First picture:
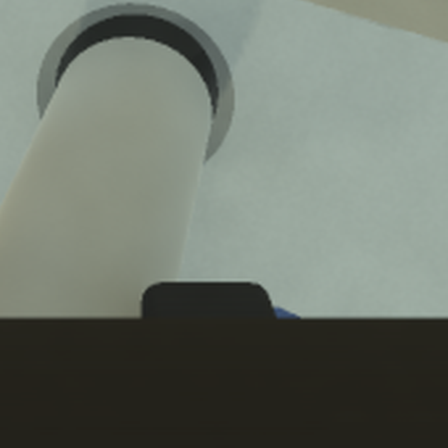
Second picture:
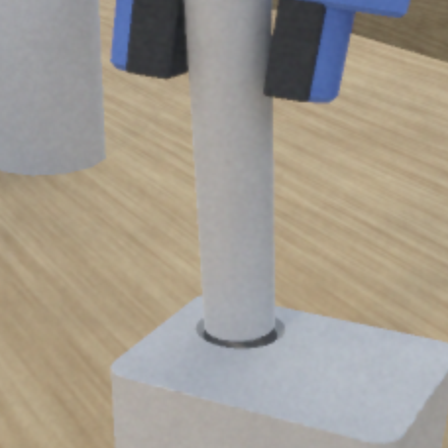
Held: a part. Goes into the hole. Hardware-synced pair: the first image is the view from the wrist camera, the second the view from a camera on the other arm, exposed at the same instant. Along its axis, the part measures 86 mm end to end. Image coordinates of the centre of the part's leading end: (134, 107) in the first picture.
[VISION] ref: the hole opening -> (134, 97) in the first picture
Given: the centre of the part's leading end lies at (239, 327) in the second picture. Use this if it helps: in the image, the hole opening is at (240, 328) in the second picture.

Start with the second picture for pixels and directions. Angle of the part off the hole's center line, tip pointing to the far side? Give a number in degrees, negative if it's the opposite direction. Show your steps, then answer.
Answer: If it were straight, the part would be seen about 64° from end-on
It's seen about 63° from end-on
Its rear end leans 64 - 63 = 1° to the near side, so its tip points to the far side
=> 1

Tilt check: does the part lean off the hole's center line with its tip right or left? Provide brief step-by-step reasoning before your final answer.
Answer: Tip at (239, 327)
50 mm back along its center line: (232, 137)
If it were straight, that would be at (246, 135)
The difference has a component of 13.7 px left
At about 4.19 px/mm, that's 13.7 / 4.19 = 3.3 mm
Its rear end leans asin(3.3 / 50) = 4° that way, so its tip points right
=> Right
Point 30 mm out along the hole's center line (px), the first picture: (112, 203)
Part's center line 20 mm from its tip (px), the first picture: (109, 181)
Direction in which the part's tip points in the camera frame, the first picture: [0.17, -0.35, 0.92]
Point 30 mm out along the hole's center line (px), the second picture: (244, 219)
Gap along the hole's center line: 0.8 mm
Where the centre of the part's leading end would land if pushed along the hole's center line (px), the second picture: (239, 329)
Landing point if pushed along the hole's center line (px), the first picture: (134, 105)
